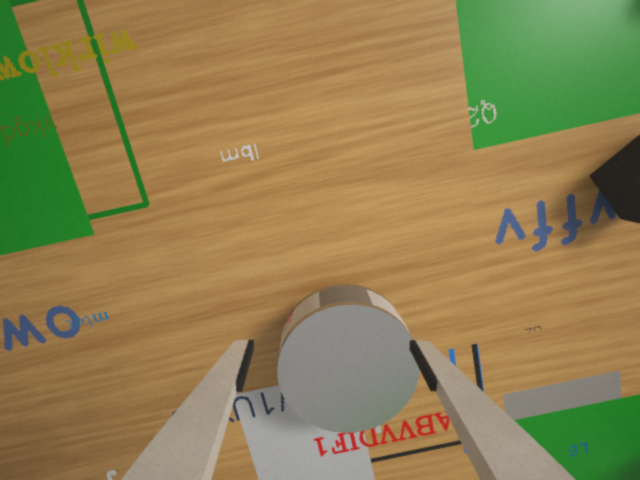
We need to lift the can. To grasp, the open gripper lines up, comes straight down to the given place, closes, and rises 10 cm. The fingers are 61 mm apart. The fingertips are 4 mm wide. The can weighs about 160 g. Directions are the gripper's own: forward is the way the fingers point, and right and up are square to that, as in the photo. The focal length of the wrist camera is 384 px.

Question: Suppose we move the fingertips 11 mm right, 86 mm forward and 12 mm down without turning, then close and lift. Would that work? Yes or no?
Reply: No

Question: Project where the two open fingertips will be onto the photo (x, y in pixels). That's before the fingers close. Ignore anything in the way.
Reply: (291, 292) and (389, 293)

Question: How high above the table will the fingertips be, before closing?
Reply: 15 mm
